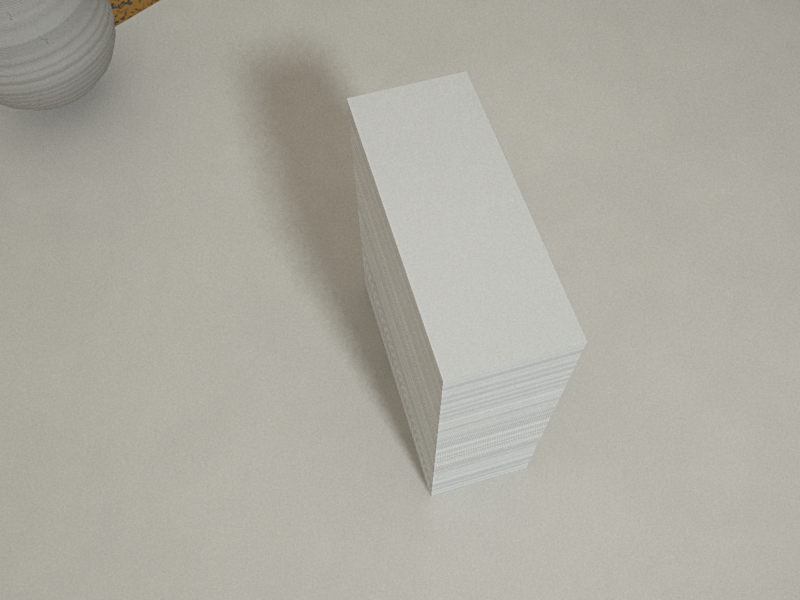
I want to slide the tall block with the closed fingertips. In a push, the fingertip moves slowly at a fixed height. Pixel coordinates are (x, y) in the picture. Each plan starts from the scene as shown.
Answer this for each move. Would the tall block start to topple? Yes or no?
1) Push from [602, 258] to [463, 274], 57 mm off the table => Yes
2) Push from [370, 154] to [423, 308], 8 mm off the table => No
